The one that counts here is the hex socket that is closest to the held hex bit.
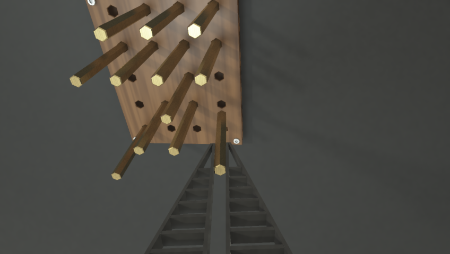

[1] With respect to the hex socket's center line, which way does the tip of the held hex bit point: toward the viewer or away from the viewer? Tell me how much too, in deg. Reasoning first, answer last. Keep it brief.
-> If it were straight, the held hex bit would be seen about 33° from end-on
It's seen about 25° from end-on
Its rear end leans 33 - 25 = 8° toward the viewer, so its tip points away from the viewer
So: 8 degrees away

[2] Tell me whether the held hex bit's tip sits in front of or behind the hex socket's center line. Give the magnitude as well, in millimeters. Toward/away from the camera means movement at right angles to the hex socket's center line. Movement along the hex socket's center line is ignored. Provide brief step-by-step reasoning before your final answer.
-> Tip at (221, 114), hex socket at (221, 104)
Gap along the axis ≈ 17.4 mm
Pushed straight in, it lands at (224, 103)
Its miss has a component of 1.3 px toward the viewer
Scale that way ≈ 0.99 px/mm
Offset = 1.3 / 0.99 = 1.3 mm
So: 1.3 mm in front

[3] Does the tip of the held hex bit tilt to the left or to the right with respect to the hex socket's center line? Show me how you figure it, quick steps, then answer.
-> Tip at (221, 114)
50 mm back along its center line: (220, 147)
If it were straight, that would be at (212, 154)
The difference has a component of 6.1 px to the right
At about 1.54 px/mm, that's 6.1 / 1.54 = 4.0 mm
Its rear end leans asin(4.0 / 50) = 5° that way, so its tip points to the left
So: Left

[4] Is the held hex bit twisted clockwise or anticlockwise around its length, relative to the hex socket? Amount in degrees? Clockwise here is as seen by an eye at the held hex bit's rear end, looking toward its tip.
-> Can't tell exactly from this view: somewhere between 20 degrees clockwise and 10 degrees anticlockwise. I'd look again from closer, or from another side.

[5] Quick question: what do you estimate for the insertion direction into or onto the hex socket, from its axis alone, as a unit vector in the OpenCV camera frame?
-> [0.11, -0.57, 0.81]

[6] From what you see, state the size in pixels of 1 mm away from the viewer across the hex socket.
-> 1.0

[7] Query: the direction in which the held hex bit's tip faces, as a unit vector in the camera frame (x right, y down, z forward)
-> [0.00, -0.47, 0.88]
